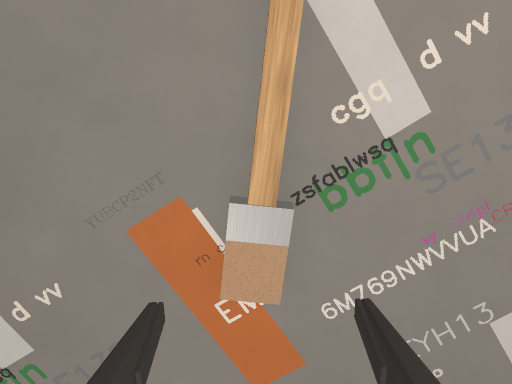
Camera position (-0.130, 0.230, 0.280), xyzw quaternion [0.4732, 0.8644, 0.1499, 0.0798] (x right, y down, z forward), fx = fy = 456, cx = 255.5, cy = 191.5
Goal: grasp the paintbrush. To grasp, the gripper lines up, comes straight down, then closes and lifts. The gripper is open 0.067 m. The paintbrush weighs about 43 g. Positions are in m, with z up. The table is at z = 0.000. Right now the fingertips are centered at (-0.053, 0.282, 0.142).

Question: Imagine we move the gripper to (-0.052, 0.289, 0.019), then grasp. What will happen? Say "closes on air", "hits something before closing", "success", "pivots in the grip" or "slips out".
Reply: closes on air

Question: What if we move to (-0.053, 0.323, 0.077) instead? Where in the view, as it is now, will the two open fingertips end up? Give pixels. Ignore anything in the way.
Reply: (259, 272) and (392, 270)

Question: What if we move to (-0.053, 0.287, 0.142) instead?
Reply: (176, 317) and (365, 313)

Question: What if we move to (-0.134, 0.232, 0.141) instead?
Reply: (146, 24) and (380, 19)
